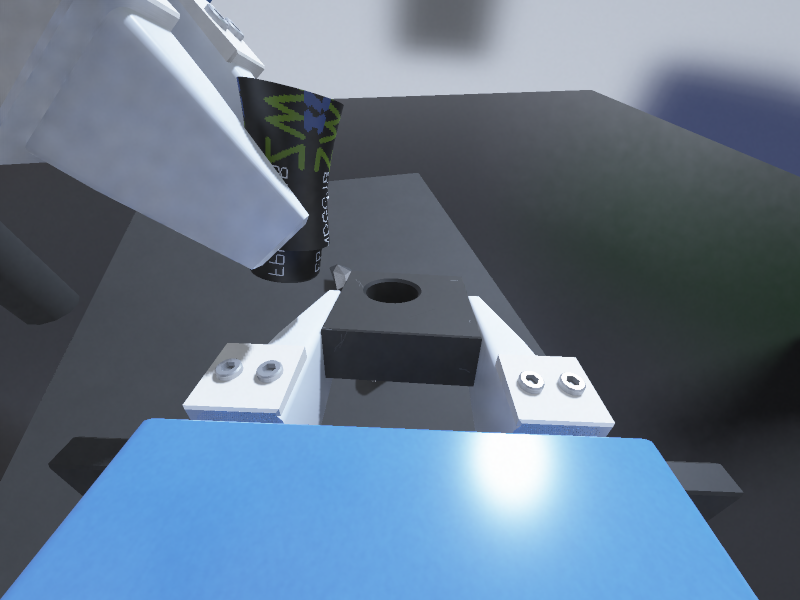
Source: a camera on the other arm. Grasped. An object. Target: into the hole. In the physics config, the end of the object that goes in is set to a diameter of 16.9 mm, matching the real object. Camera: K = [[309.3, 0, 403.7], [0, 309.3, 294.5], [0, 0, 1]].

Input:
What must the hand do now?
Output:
Swing the object's rear end 9° left, pivoting on its leading end. Shift the object 29.9 mm right and 12.2 mm farther from the camera. Then push it straight in.
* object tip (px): (285, 269)
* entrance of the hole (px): (392, 289)
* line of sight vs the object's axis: 68°
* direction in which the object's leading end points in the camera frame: [-0.20, 0.89, 0.41]
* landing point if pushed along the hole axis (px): (291, 313)
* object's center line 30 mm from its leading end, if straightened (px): (267, 138)
